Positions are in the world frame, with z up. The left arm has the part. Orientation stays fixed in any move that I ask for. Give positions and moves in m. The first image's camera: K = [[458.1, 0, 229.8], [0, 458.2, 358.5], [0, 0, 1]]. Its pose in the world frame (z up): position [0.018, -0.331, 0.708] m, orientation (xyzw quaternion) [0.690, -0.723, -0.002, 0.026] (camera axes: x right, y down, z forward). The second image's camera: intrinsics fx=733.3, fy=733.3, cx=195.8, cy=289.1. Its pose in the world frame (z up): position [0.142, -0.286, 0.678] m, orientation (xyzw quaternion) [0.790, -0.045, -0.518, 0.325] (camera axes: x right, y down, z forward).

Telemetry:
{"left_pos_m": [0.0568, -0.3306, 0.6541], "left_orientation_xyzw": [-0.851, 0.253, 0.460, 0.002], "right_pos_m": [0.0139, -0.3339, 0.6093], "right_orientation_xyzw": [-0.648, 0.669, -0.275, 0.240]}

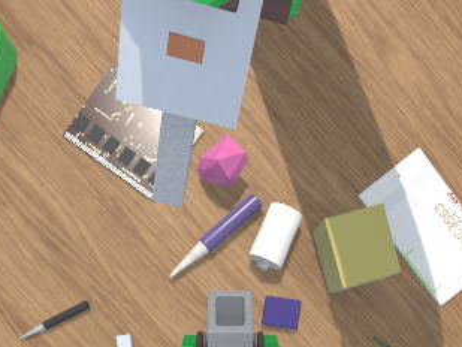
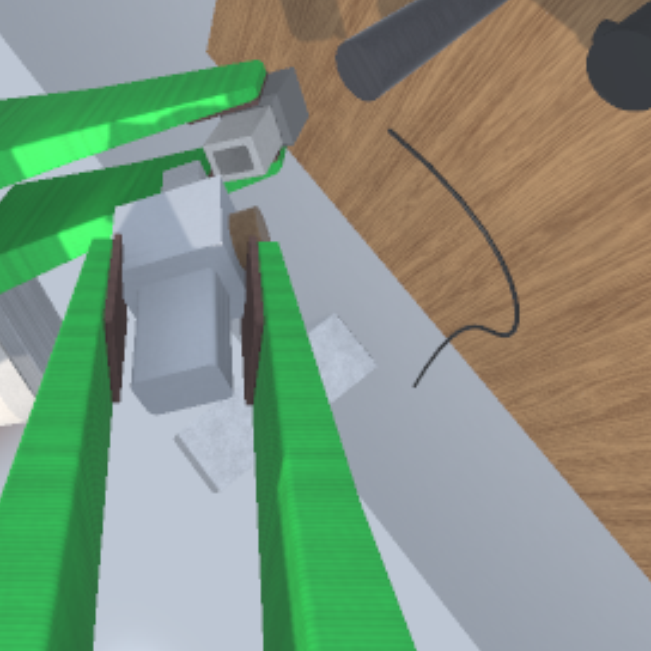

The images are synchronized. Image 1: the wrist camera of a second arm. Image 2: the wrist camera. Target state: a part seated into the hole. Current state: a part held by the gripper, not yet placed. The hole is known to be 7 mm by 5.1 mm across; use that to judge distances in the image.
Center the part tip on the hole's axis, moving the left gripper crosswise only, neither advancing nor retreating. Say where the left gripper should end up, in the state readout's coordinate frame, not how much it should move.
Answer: [0.0545, -0.3393, 0.6559]

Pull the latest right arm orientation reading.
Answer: [-0.648, 0.669, -0.275, 0.240]
